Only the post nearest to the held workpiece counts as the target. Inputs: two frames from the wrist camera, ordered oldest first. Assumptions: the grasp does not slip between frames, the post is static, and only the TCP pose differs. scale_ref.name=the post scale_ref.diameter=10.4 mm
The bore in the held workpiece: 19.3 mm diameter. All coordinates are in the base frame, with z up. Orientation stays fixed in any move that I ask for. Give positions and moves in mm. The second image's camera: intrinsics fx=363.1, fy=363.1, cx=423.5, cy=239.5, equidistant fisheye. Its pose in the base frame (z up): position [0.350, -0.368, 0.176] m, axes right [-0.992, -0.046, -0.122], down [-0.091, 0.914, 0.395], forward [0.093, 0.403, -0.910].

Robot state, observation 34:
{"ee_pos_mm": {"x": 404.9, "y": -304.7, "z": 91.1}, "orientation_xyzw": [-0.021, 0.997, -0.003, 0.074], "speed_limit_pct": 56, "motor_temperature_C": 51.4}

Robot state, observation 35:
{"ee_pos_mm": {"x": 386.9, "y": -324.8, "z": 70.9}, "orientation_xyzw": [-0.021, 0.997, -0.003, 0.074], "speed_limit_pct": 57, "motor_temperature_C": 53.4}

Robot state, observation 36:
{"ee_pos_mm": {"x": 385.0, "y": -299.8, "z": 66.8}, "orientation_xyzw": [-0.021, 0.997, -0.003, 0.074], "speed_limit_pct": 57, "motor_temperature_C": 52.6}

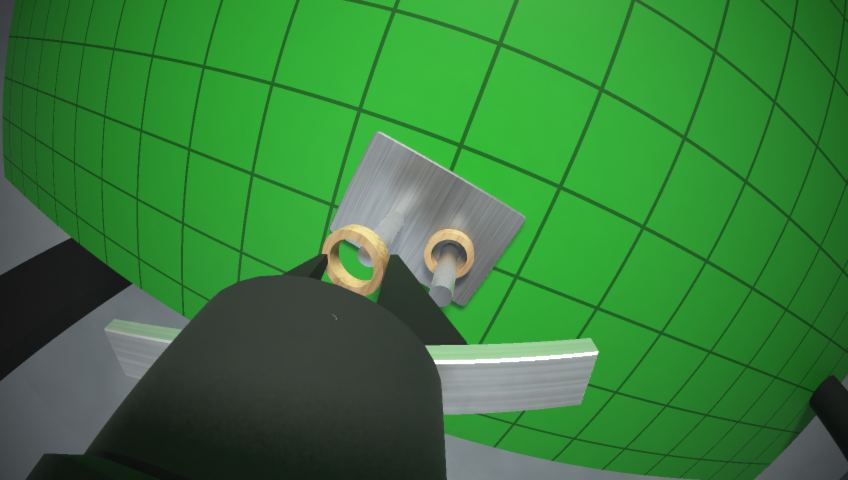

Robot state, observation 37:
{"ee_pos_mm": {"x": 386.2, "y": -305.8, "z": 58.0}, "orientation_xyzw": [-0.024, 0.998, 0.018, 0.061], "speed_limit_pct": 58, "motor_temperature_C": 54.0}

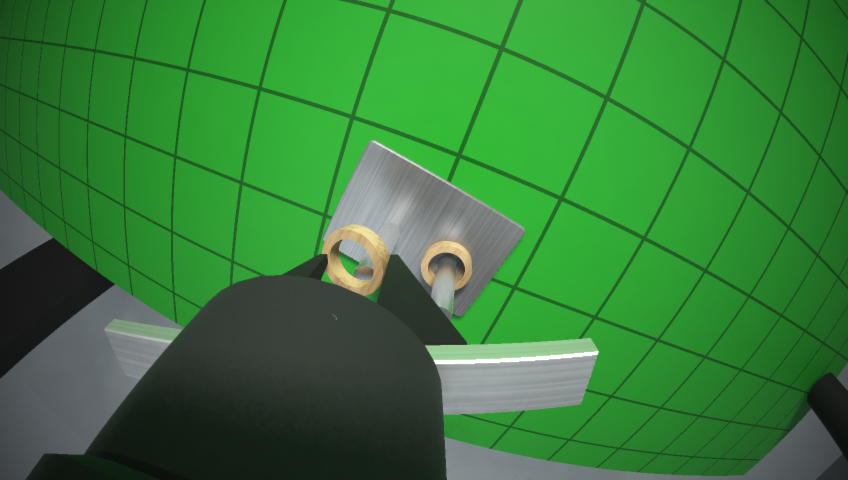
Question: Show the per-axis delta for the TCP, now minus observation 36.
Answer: {"x": 1.2, "y": -6.0, "z": -8.8}
